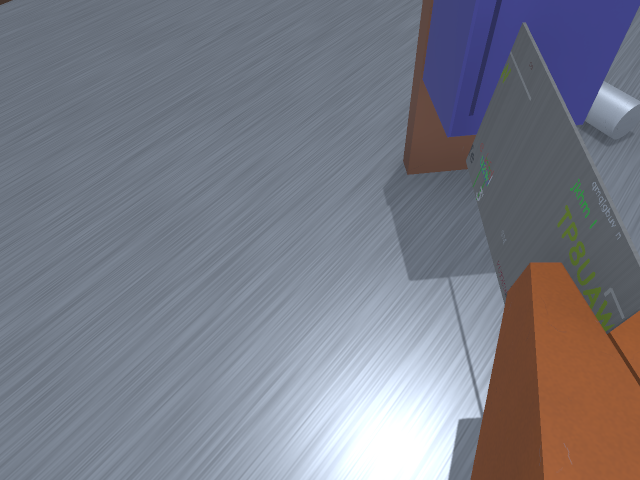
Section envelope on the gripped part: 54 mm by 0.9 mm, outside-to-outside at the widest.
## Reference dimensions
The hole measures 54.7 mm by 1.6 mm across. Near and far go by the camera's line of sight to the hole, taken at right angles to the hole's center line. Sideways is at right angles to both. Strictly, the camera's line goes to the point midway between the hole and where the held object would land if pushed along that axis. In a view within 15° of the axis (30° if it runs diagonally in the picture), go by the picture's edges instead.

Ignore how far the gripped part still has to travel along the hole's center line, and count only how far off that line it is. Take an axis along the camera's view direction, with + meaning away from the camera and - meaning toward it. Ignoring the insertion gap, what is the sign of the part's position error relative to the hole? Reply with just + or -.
+
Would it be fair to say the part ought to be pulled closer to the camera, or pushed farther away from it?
pulled
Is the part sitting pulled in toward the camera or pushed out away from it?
Pushed out away from the camera, 17 mm.
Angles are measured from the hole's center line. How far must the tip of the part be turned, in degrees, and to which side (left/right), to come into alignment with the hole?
7 degrees, left
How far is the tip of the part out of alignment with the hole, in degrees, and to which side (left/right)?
7 degrees, right
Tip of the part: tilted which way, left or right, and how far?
7° to the right
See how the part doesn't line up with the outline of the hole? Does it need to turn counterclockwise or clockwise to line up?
counterclockwise
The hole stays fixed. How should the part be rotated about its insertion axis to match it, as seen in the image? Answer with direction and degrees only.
counterclockwise 4 degrees
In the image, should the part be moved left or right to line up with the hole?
Right
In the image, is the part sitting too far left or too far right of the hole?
Left
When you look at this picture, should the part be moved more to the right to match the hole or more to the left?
right
